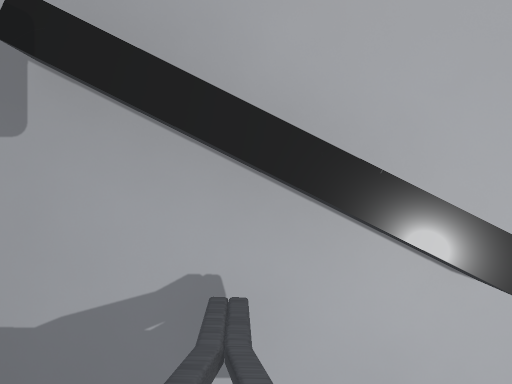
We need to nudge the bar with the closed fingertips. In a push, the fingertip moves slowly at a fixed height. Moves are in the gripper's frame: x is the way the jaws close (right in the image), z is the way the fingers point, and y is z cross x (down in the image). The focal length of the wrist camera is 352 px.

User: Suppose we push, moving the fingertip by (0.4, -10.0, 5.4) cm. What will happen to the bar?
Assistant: It slides, and turns clockwise by about 25° (seen from above).

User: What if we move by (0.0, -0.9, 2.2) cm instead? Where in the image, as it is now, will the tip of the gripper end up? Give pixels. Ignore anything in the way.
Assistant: (232, 251)

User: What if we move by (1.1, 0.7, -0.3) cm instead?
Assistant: (256, 328)

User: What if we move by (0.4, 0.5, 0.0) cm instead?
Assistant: (239, 316)

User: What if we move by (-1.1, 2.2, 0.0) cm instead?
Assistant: (203, 344)
